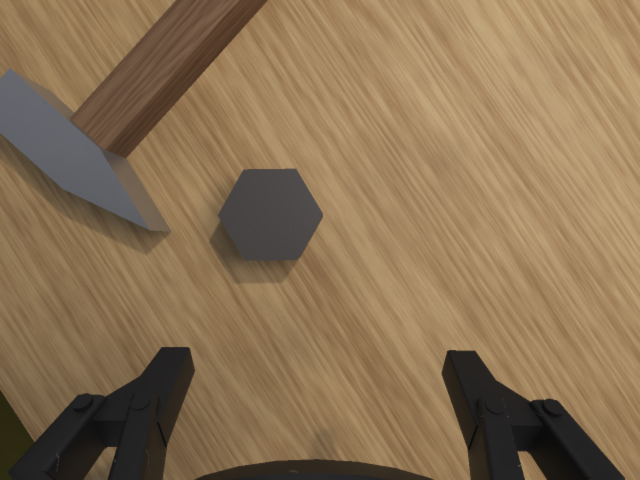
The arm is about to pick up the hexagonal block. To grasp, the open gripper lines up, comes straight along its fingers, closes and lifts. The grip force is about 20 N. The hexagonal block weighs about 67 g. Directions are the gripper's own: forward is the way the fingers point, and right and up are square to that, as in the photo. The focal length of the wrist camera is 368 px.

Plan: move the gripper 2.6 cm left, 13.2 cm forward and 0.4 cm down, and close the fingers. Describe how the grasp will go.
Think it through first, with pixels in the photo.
Open fingertips: [216, 202] and [342, 203]
Their height above the table: 0.8 cm
Way in: clear.
The fingers overlap it by 3.1 cm from their tips.
Width at the pads: 6.0 cm
Once gripped, the pads press on it about 5° from head-on.
Weight: about 67 g
Center of mass: [273, 216]
The pads can hold that.
Answer: It's held firmly, and lifts cleanly.

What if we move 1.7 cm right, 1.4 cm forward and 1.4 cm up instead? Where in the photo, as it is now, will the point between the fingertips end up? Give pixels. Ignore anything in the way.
[369, 298]

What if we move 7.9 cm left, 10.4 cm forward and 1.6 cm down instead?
[184, 239]
